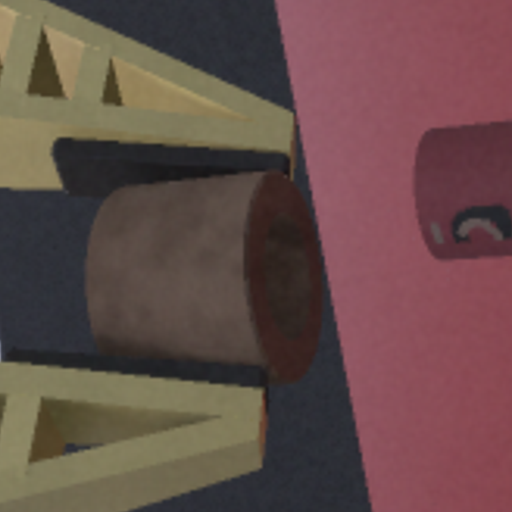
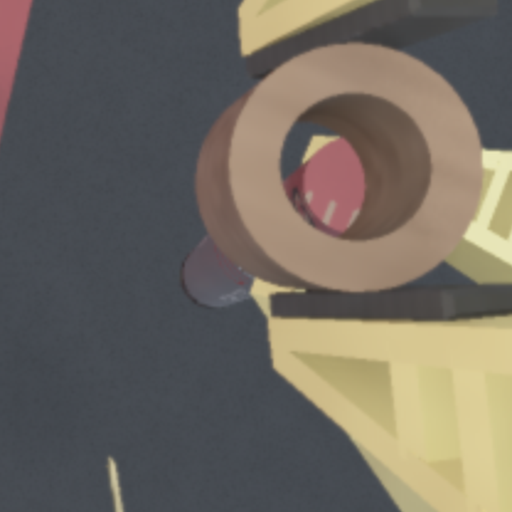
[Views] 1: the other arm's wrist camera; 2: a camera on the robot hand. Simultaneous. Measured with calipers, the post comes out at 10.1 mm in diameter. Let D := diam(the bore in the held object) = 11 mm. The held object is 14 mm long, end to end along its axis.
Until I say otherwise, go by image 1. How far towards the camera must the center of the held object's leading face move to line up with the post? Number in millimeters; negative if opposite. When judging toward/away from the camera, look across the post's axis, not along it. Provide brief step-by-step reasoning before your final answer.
Image 1: leading end at (288, 276), post at (437, 194)
Image 2: leading end at (300, 184), post at (354, 184)
Let g be the gap along the axis, d the offset away from image 1's camera, and s the offset downward in image 1
s ≈ 5.7 mm
In image 1 it looks 13.4 mm out along the axis: 0.94 g - 0.34 d + 0.01 s = 13.4
In image 2 it looks -2.6 mm across the axis (down is positive): -0.85 d + 0.53 s = -2.6
Solving: g = 16.6 mm, d = 6.6 mm
=> 6.6
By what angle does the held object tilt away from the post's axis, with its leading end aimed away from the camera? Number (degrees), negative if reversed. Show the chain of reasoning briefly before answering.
Leading end at (288, 276)
10 mm back along its center line: (182, 285)
If it were straight, that would be at (187, 282)
The difference has a component of 6.4 px towards the camera
At about 5.92 px/mm, that's 6.4 / 5.92 = 1.1 mm
Its tail end leans asin(1.1 / 10) = 6° that way, so its leading end points away from the camera
=> 6
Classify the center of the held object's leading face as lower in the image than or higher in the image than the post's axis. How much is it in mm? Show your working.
Leading end at (288, 276), post at (437, 194)
Gap along the axis ≈ 16.5 mm
Pushed straight on, it lands at (470, 265)
Its miss has a component of 72.8 px down in the image
Scale that way ≈ 12.68 px/mm
Offset = 72.8 / 12.68 = 5.7 mm
=> lower, 5.7 mm
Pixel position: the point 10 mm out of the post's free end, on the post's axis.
(319, 204)
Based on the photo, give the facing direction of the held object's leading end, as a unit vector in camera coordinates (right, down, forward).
[0.96, -0.10, -0.28]
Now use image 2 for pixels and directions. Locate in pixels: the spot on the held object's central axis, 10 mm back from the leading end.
(336, 172)
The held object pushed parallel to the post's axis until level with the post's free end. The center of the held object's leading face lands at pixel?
(271, 208)
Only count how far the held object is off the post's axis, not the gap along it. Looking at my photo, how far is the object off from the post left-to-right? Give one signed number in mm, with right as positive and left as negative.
-8.4 mm
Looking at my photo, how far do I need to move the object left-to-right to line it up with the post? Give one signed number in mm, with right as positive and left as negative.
+8.4 mm
